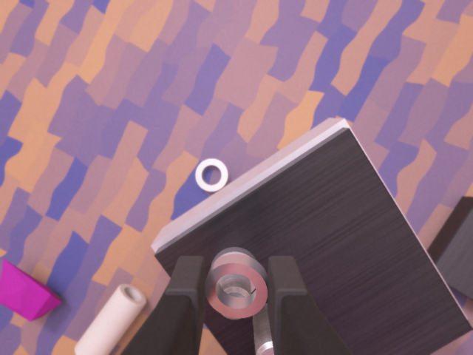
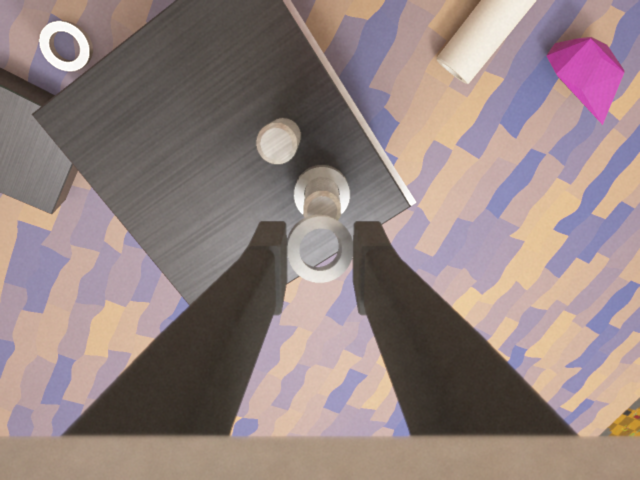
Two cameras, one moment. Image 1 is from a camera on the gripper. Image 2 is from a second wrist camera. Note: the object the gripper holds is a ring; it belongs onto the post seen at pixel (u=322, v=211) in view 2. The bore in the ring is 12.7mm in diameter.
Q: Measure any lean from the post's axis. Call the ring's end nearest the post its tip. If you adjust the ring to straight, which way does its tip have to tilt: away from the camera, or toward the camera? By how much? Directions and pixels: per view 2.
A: Toward the camera, 8.5 degrees
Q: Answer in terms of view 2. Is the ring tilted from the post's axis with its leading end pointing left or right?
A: left
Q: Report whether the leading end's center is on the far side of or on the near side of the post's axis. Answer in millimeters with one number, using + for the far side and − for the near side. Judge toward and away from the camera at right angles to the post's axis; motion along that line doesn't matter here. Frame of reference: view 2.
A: 10
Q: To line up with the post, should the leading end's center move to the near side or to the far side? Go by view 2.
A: near side
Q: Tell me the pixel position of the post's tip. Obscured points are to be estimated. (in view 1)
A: [234, 305]
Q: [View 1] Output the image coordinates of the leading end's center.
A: [238, 280]
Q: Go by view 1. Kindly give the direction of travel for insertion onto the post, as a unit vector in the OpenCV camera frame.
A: [0.00, -0.16, 0.99]
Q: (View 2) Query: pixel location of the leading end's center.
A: [318, 246]
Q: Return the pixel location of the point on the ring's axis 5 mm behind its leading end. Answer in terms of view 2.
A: [320, 249]
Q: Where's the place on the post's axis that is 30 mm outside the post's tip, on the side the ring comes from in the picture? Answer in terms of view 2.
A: [322, 240]
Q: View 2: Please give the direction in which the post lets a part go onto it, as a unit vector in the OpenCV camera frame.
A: [0.00, -0.30, 0.95]
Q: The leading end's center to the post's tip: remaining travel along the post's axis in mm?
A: 4 mm
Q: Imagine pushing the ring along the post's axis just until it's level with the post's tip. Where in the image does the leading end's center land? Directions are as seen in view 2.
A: [318, 243]
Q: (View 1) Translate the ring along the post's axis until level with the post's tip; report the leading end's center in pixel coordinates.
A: [238, 276]
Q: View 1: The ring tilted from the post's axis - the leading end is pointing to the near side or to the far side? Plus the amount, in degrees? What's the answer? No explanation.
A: near side, 8.5°
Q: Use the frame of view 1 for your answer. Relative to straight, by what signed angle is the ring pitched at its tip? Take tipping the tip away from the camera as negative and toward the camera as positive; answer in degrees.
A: +8.5°
